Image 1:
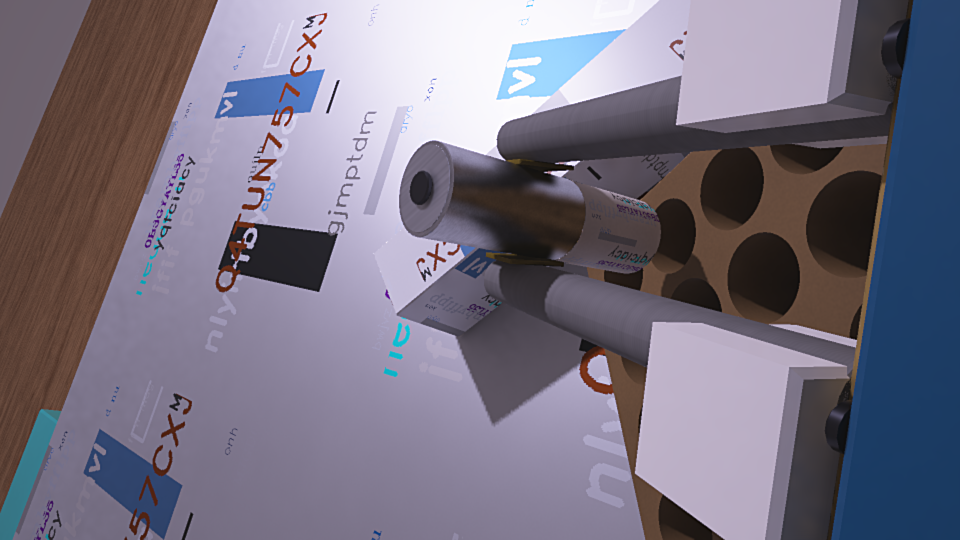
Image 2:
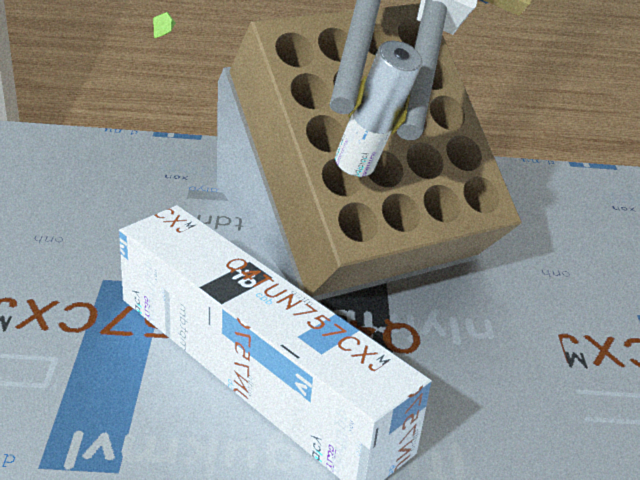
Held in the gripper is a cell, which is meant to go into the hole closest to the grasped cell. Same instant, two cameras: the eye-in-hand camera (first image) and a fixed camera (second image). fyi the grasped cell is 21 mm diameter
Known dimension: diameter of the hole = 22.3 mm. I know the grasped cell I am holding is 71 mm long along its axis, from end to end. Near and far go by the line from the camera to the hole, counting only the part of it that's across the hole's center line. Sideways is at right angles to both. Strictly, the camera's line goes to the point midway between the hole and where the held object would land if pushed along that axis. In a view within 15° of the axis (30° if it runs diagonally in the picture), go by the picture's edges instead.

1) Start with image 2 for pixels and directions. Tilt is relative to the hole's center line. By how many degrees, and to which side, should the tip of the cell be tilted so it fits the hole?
12° to the left

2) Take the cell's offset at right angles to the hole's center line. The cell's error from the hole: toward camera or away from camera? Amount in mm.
Away from camera, 2.4 mm.

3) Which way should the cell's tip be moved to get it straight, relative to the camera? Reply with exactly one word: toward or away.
away

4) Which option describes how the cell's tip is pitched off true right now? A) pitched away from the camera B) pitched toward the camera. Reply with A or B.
B

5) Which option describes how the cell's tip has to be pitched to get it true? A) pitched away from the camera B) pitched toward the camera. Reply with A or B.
A
